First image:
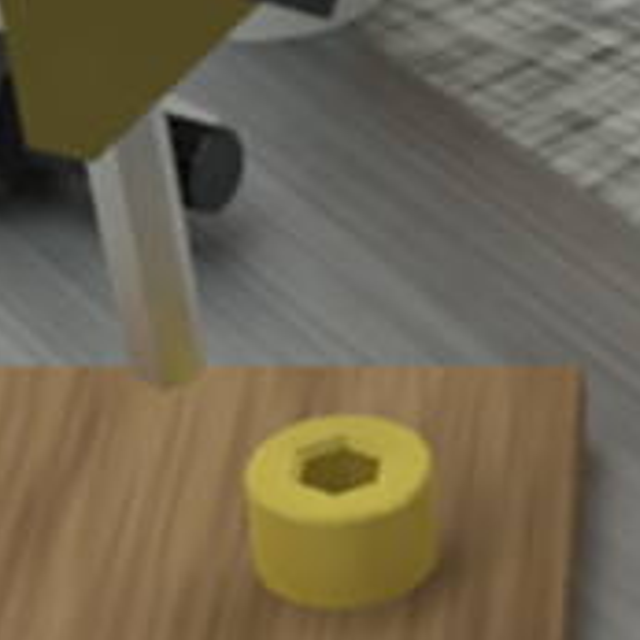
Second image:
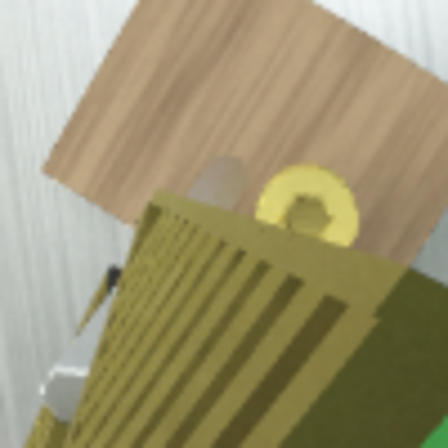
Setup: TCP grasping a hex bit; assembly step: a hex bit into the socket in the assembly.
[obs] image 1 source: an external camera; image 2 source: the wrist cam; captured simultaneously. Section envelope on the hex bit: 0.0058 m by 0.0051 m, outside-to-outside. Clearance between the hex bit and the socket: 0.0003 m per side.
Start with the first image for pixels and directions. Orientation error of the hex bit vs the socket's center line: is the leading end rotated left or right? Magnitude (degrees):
right, 2.6°
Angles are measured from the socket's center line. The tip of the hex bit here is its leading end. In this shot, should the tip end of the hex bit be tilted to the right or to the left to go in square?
It should be tilted to the left.
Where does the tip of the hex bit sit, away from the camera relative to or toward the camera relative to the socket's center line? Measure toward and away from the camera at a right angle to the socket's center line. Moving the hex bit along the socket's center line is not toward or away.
away
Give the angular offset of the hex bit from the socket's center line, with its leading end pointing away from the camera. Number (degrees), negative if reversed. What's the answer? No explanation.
+15.3
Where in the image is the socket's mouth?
[339, 464]
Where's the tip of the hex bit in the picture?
[170, 364]
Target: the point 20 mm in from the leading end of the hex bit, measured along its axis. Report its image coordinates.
[131, 169]
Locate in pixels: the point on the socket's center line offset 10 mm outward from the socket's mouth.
[330, 349]
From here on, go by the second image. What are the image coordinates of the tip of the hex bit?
[228, 175]
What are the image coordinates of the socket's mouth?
[307, 220]
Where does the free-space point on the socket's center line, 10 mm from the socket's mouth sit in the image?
[306, 230]
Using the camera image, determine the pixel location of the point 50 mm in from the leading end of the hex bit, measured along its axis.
[90, 373]
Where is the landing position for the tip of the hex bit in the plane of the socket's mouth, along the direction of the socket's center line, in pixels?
[233, 169]
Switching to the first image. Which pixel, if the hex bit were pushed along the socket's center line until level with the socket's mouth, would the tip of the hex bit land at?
[180, 460]
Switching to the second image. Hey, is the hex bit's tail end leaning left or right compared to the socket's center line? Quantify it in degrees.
left, 7.7°
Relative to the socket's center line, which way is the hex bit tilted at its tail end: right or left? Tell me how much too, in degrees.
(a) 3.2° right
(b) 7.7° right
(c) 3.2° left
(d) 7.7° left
d
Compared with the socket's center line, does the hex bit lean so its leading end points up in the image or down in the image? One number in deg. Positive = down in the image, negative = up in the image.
-13.4
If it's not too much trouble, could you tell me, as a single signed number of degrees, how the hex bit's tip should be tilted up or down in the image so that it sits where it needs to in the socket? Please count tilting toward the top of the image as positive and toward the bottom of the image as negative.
-13.4°
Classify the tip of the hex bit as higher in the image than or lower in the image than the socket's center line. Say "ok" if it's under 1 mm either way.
higher
